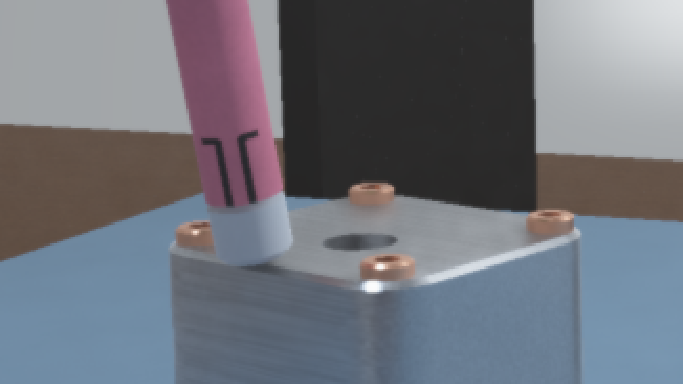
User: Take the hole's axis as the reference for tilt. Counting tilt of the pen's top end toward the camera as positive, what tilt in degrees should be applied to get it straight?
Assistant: -5.8°
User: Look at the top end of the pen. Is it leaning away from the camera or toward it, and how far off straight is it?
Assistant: Toward the camera, 5.8 degrees
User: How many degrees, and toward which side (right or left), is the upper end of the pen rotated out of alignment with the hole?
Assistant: 7.5° to the left
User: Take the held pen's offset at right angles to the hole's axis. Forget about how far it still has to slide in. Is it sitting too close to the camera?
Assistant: Yes
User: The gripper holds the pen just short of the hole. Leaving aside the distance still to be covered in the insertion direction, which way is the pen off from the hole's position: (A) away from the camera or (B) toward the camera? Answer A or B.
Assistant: B
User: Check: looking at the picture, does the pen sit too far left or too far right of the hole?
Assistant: Too far left
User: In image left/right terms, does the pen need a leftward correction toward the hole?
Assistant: No
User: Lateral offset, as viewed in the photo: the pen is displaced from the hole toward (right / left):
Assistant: Left
